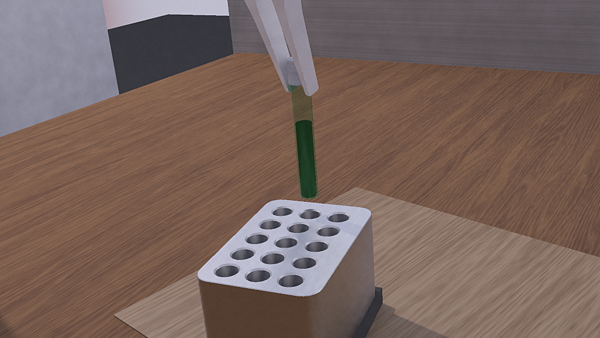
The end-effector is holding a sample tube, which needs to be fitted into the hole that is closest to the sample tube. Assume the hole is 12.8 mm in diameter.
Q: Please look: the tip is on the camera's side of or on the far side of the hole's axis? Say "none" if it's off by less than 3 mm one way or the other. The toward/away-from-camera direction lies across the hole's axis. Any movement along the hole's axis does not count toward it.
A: none

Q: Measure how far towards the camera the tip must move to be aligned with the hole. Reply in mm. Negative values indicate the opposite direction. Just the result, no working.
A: 0

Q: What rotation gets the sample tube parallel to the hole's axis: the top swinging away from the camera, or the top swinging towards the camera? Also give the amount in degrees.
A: 0°
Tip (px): (309, 196)
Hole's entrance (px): (310, 214)
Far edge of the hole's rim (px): (309, 209)
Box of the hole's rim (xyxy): [299, 209, 320, 218]
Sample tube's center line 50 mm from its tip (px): (303, 119)
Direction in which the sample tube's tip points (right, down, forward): [0.08, 0.93, 0.36]

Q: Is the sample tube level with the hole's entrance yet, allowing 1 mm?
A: No
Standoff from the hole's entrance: 12 mm
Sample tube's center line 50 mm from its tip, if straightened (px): (303, 119)
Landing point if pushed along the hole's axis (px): (310, 213)
